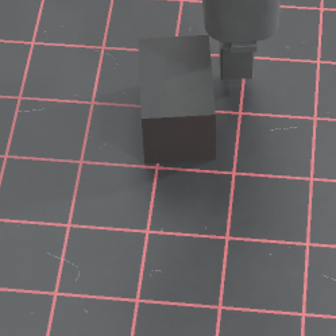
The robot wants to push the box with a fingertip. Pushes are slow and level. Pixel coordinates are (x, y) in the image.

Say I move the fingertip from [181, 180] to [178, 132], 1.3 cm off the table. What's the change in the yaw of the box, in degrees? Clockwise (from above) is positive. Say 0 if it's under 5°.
0
